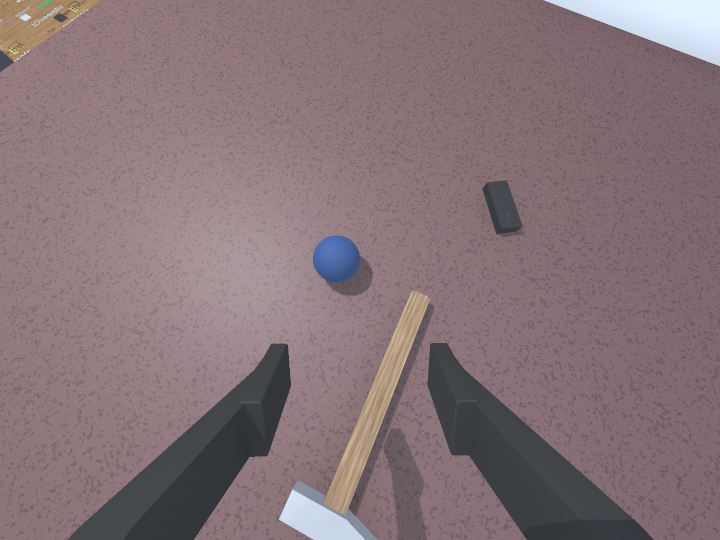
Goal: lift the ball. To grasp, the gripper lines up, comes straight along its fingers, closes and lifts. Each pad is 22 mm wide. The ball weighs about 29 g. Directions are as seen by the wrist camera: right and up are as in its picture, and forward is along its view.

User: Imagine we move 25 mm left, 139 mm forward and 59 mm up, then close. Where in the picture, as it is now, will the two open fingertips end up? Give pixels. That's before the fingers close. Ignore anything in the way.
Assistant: (297, 257) and (368, 257)

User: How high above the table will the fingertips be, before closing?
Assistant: 26 mm

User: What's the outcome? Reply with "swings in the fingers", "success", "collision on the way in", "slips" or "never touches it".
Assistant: success

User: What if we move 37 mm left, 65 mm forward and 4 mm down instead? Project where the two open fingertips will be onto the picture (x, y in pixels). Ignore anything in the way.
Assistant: (258, 342) and (354, 341)

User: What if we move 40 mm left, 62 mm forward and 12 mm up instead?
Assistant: (254, 319) and (351, 319)
